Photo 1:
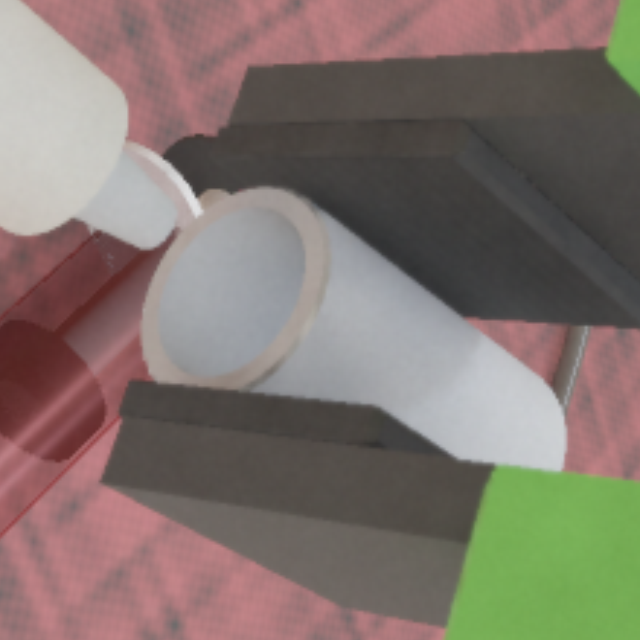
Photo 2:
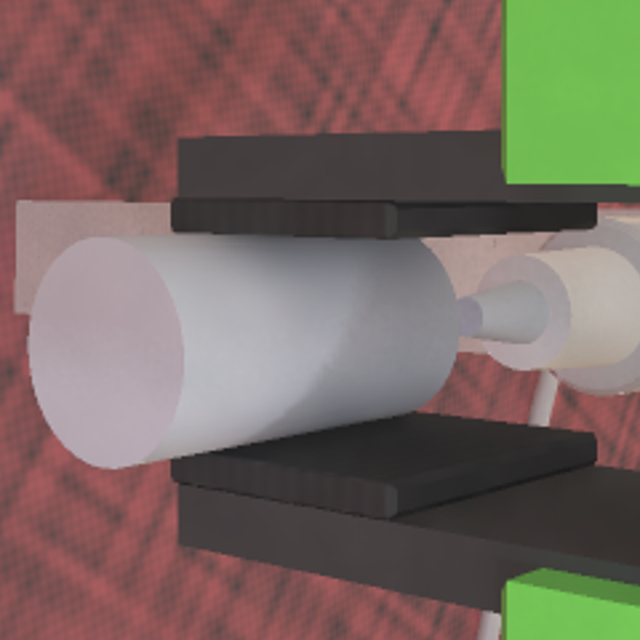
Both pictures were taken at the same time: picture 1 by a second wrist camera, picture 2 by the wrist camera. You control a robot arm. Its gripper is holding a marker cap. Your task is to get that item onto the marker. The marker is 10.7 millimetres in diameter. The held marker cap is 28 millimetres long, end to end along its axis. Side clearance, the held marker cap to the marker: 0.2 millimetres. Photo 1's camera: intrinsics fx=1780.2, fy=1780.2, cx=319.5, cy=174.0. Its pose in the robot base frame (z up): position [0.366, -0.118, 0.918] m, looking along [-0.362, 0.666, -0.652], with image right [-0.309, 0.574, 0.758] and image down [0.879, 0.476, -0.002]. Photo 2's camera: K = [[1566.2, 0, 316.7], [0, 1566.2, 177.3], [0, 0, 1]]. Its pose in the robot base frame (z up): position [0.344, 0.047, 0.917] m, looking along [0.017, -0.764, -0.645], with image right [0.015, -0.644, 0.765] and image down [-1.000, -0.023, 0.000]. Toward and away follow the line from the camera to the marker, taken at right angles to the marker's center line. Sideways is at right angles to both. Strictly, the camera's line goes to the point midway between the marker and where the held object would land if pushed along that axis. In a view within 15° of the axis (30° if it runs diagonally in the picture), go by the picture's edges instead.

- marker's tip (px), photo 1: (154, 223)
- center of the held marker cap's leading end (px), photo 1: (230, 290)
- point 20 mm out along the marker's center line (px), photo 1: (355, 368)
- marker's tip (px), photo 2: (466, 316)
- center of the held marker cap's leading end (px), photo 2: (384, 320)
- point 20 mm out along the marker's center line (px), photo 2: (301, 329)
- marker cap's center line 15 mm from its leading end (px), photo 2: (249, 335)
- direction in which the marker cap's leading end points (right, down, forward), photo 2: [0.65, 0.00, 0.76]
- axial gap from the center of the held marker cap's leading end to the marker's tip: 0.0087 m
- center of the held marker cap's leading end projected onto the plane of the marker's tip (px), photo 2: (451, 315)
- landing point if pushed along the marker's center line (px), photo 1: (136, 223)
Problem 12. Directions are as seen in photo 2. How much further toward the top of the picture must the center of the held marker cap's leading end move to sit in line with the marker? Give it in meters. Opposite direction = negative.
-0.0002
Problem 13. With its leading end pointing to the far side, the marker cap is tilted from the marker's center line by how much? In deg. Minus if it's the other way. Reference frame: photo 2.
-0.4
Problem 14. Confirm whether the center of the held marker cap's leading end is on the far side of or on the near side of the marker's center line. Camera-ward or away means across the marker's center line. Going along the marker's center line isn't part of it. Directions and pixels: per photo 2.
far side
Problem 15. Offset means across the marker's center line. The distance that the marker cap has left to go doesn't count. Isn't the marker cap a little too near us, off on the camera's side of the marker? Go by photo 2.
No
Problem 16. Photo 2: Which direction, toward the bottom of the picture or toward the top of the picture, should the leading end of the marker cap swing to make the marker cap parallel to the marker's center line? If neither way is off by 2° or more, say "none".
none
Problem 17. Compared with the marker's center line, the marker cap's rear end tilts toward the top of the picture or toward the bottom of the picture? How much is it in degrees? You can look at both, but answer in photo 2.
down, 1.2°
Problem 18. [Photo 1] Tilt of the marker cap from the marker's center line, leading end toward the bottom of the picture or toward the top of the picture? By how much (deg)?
down, 1.1°
